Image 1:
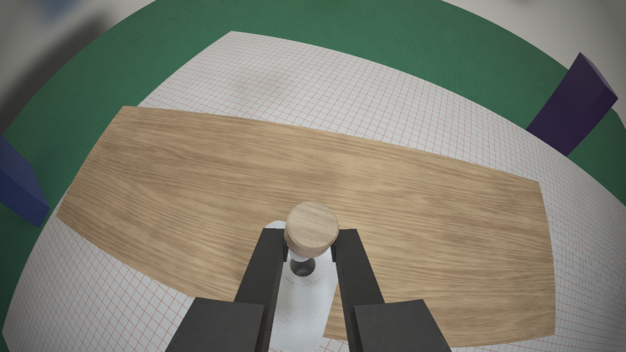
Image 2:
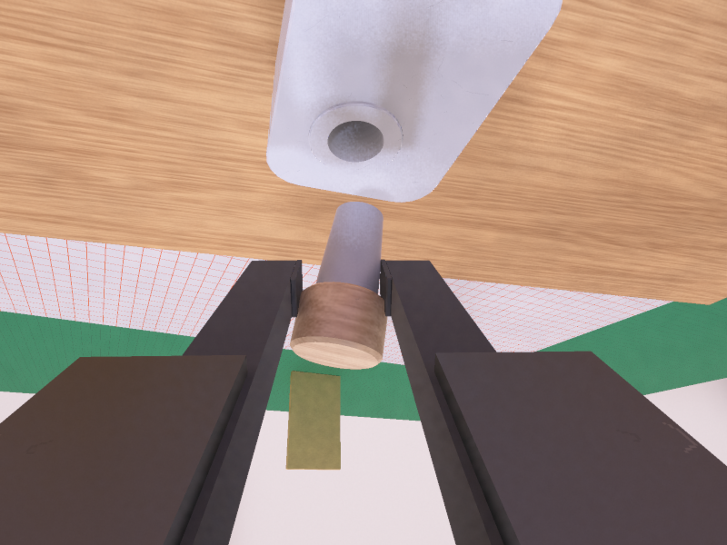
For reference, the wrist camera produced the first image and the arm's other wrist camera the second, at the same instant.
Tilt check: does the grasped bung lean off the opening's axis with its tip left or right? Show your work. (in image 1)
Tip at (300, 250)
30 mm back along its center line: (309, 233)
If it were straight, that would be at (298, 234)
The difference has a component of 10.8 px right
At about 2.17 px/mm, that's 10.8 / 2.17 = 5.0 mm
Its rear end leans asin(5.0 / 30) = 10° that way, so its tip points left
So: Left
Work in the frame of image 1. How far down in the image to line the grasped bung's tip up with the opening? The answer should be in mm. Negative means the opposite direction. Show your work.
Tip at (300, 250), opening at (302, 264)
Gap along the axis ≈ 24.8 mm
Pushed straight in, it lands at (301, 259)
Its miss has a component of 4.7 px up in the image
Scale that way ≈ 1.45 px/mm
Offset = 4.7 / 1.45 = 3.2 mm
So: 3.2
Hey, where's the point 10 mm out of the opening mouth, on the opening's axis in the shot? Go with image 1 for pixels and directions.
(302, 261)
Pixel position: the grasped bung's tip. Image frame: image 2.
(359, 216)
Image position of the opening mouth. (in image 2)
(355, 142)
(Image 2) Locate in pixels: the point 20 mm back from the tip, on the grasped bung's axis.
(348, 278)
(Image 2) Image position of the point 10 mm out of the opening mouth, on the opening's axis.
(356, 167)
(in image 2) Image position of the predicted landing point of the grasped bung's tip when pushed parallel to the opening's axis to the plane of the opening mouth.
(357, 150)
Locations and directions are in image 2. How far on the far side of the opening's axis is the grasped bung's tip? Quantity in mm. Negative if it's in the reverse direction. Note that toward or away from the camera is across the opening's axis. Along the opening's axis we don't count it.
3.3
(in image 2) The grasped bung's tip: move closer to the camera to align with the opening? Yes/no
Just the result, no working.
Yes
